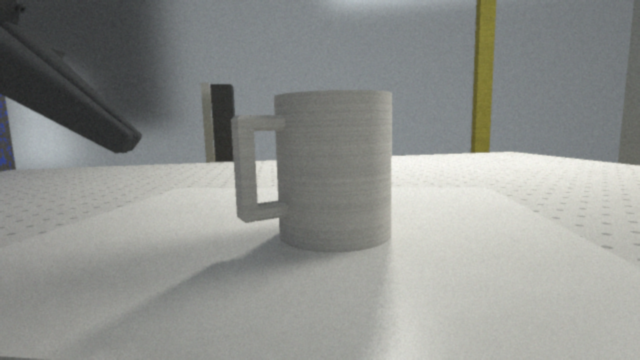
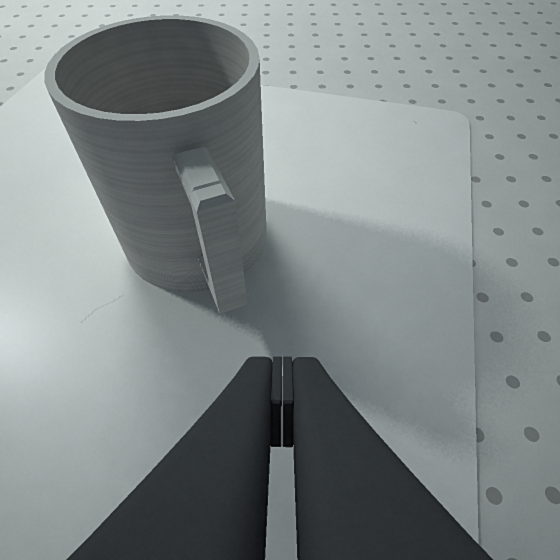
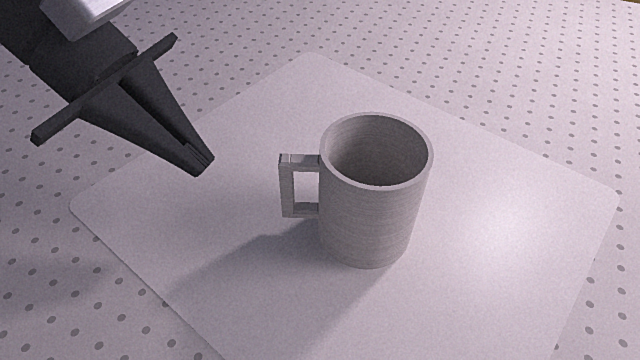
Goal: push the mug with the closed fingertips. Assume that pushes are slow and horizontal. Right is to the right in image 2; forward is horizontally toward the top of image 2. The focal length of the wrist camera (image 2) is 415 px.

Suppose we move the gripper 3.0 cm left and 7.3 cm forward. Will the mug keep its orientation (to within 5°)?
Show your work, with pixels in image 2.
The push goes from [282, 375] to [196, 182].
In image 2, it goes mostly up.
The center of mass is at [186, 184]. Projected to the push's height, it's at [174, 133].
The push's line passes through the center of mass.
Pushing up, through the center of mass, slides it with almost no turn.
Answer: Yes.
